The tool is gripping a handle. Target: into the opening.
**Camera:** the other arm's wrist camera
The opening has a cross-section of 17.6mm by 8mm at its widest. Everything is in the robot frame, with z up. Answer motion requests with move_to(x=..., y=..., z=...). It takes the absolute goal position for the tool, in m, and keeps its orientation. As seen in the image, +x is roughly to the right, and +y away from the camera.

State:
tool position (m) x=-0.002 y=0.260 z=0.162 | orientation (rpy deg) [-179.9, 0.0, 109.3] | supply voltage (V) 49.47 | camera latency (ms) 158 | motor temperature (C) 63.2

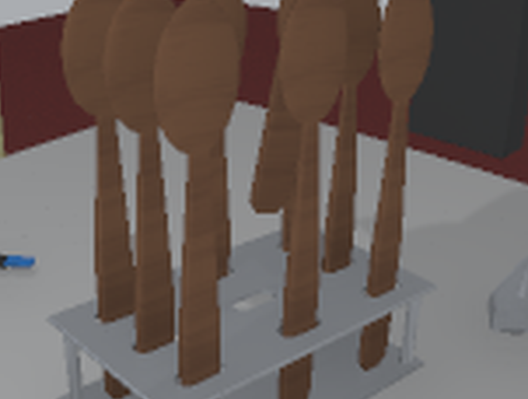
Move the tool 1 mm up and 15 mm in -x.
move_to(x=-0.017, y=0.260, z=0.163)
